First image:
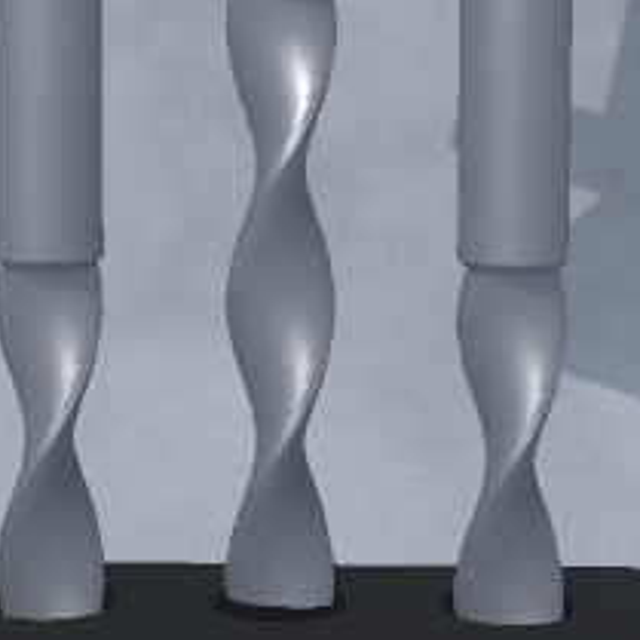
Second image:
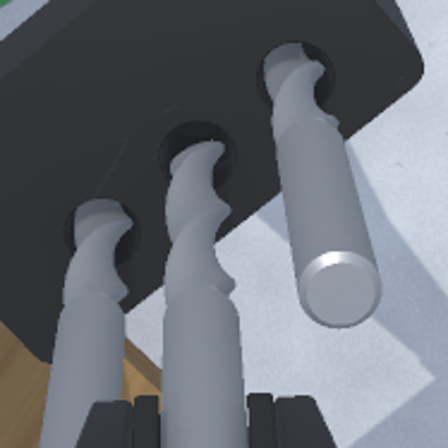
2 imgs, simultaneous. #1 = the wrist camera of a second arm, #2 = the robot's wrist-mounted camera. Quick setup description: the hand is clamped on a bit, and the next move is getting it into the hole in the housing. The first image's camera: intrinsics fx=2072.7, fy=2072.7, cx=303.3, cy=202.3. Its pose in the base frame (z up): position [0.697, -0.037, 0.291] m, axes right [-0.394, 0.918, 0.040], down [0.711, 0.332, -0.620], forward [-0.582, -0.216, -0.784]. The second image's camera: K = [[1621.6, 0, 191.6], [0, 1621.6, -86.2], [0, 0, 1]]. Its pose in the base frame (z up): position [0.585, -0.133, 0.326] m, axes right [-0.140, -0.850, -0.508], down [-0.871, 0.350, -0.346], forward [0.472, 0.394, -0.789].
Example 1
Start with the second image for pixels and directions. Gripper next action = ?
It's lined up and straight, so push it straight in.
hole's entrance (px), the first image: (278, 601)
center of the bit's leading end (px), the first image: (279, 599)
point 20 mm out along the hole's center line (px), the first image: (279, 262)
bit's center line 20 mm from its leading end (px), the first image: (280, 260)
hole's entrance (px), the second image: (198, 157)
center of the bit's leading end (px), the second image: (197, 157)
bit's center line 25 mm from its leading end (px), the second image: (199, 261)
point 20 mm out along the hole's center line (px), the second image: (200, 237)
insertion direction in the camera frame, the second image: [-0.01, -0.23, 0.97]
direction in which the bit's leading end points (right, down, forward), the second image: [-0.01, -0.23, 0.97]
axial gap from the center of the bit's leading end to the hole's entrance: 0.2 mm
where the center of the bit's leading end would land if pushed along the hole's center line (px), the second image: (196, 157)
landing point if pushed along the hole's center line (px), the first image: (279, 602)
